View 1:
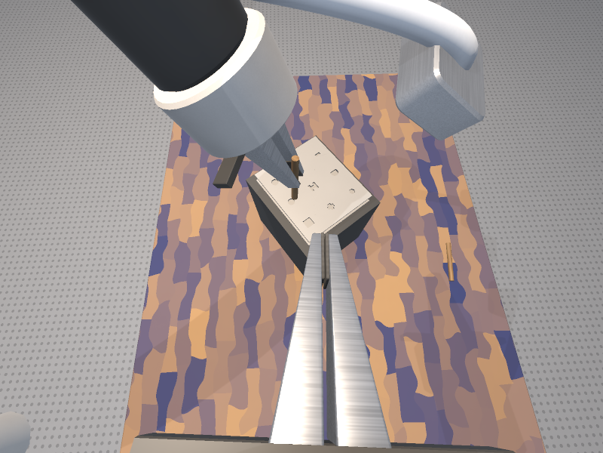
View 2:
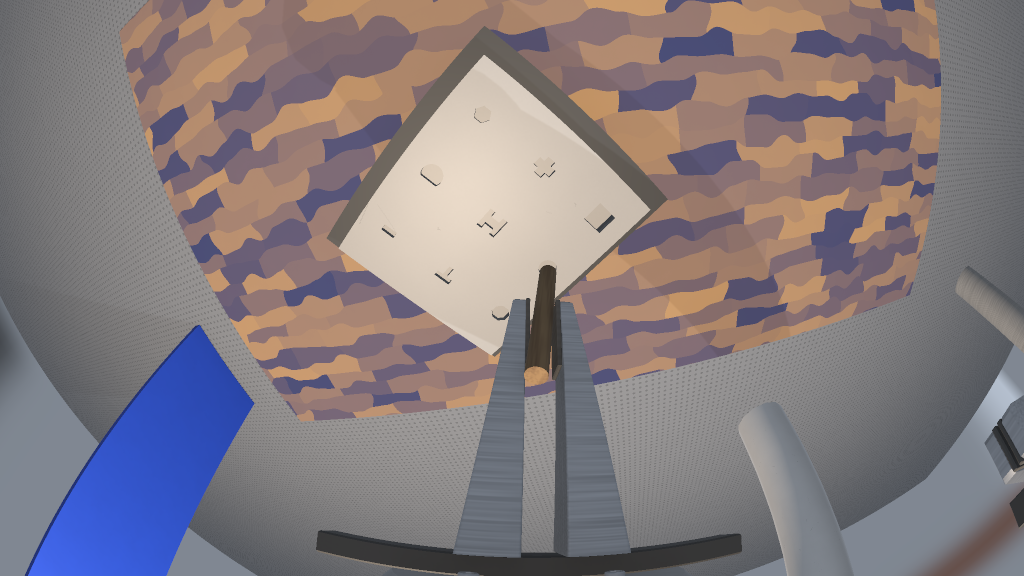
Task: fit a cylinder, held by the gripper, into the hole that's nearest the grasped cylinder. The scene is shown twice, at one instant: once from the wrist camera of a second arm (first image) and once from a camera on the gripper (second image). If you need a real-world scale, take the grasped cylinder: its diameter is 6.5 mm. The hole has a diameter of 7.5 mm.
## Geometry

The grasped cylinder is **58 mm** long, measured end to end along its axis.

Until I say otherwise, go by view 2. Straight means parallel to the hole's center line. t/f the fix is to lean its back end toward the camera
false
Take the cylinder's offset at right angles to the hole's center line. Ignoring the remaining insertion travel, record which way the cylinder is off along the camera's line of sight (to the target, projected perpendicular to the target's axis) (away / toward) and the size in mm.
Toward, 3.7 mm
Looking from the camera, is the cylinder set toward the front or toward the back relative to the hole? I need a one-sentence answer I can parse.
It is set toward the front.
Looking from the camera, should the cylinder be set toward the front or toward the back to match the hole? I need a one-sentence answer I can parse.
It should be set toward the back.
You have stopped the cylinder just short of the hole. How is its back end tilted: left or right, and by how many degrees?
Left, 7°
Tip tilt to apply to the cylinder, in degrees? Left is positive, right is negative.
+7°
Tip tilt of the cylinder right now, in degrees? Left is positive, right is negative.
-7°
